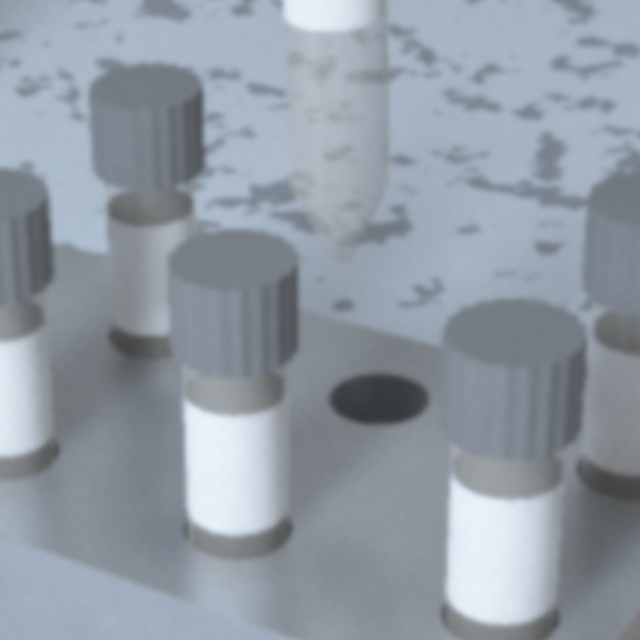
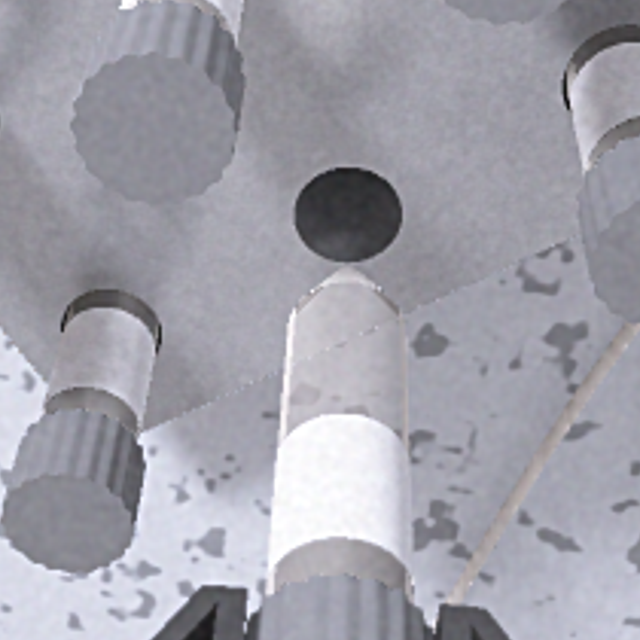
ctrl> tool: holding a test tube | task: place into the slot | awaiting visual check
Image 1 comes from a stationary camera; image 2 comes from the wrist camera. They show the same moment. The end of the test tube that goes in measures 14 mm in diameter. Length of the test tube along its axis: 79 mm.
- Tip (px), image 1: [342, 256]
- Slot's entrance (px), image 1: [379, 399]
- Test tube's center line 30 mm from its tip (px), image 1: [336, 68]
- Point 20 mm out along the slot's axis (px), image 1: [381, 284]
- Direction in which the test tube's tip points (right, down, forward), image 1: [0.14, 0.81, 0.57]
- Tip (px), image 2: [348, 278]
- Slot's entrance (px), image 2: [347, 216]
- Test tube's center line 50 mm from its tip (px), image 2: [341, 537]
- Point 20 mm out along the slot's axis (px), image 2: [345, 294]
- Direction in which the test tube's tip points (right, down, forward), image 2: [0.07, -0.63, 0.77]
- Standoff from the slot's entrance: 26.4 mm
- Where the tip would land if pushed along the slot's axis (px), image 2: [350, 174]
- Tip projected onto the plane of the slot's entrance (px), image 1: [340, 409]

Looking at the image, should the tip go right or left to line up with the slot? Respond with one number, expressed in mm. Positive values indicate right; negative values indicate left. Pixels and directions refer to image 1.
5.7

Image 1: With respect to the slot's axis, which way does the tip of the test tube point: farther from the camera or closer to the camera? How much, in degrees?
Farther, 1.1 degrees

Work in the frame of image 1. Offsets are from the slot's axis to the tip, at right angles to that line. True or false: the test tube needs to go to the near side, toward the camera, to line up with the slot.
False

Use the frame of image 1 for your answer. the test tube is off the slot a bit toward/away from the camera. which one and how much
toward, 3.1 mm

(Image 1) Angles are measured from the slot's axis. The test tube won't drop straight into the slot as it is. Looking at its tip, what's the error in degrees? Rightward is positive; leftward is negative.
+1.8°

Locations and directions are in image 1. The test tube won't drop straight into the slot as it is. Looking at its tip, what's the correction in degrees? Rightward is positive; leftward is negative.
-1.8°

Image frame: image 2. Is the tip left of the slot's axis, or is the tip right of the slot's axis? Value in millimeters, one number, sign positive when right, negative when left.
0.2
